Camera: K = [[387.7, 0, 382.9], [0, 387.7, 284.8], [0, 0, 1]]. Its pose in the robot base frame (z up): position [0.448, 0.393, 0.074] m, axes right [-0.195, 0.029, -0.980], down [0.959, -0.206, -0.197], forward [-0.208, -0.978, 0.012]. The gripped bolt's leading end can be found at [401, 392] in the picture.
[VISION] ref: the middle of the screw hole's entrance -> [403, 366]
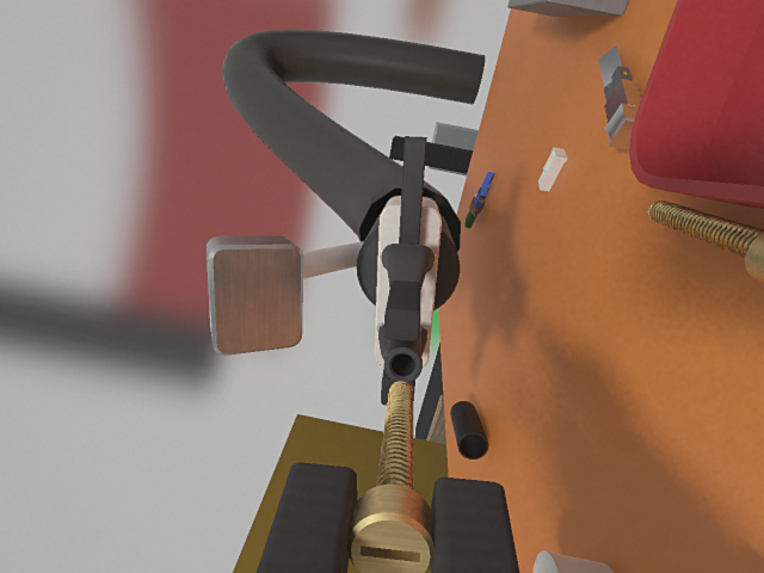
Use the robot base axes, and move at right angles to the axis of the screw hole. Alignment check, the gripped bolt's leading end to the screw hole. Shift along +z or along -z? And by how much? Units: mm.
0.0 mm

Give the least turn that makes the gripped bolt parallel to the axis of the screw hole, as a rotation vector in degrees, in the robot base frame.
[0, 0, 0]

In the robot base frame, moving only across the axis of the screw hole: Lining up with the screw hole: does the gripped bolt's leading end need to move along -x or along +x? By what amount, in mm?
0.1 mm +x

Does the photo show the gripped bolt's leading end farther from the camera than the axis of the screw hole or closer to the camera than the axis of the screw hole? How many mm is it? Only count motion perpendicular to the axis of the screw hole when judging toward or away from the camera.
0.2 mm closer

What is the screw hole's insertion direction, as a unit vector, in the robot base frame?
[-0.41, -0.91, -0.03]

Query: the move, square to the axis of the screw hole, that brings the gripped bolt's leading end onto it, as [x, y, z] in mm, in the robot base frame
[0.1, -0.1, 0.0]
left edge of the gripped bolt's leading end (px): [389, 391]
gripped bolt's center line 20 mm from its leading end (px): [397, 441]
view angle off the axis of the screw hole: 23 degrees
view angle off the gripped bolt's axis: 27 degrees
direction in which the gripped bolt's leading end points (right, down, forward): [0.08, -0.20, 0.98]
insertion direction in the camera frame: [0.08, -0.20, 0.98]
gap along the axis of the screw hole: 15.9 mm
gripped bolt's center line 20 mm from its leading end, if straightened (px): [397, 441]
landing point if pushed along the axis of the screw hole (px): [403, 365]
